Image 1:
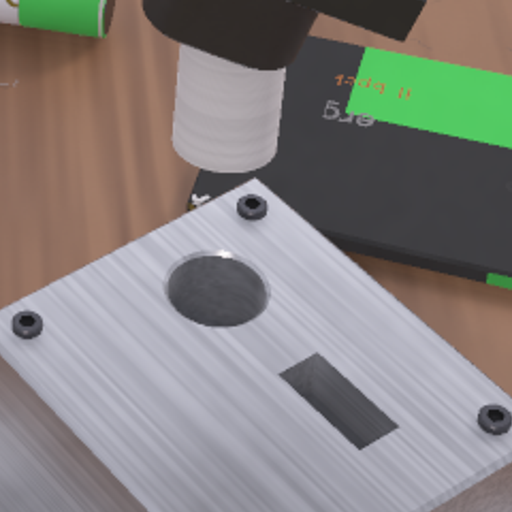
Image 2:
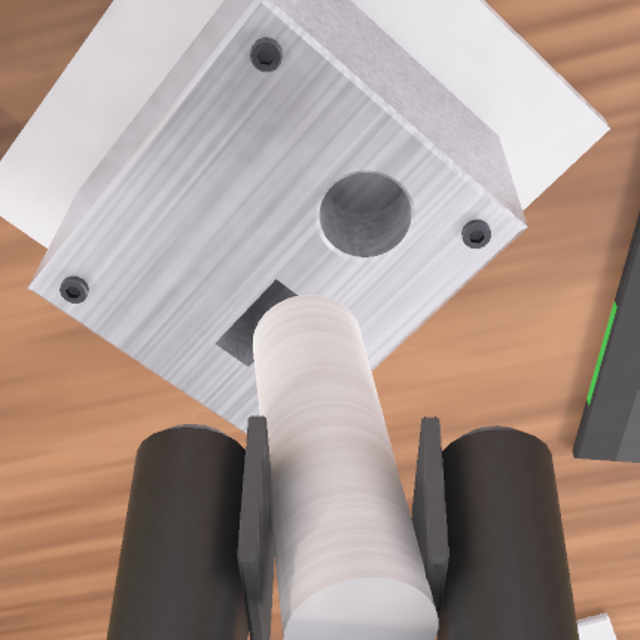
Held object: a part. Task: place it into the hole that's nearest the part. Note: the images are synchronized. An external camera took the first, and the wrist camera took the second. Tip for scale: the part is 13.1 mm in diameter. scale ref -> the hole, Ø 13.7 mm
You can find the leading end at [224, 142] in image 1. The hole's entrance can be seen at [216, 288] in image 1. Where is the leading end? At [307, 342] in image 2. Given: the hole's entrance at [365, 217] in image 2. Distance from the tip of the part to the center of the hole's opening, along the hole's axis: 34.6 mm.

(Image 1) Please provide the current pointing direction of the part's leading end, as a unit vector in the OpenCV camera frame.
[0.03, 0.84, 0.54]
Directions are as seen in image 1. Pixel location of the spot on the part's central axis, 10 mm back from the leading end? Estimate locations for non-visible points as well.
[230, 77]
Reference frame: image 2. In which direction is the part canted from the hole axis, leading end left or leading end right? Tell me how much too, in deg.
8° left
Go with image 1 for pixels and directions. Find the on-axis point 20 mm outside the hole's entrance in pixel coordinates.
[226, 185]
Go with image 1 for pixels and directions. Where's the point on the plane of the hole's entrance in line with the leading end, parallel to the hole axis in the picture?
[207, 327]
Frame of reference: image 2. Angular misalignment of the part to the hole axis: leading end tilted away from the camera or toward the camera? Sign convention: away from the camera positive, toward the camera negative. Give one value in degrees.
0
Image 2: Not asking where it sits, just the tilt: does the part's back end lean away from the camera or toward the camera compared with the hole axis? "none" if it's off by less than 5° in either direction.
none
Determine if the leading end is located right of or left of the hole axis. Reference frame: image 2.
Left
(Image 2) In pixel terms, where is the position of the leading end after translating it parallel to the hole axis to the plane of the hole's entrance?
[314, 217]
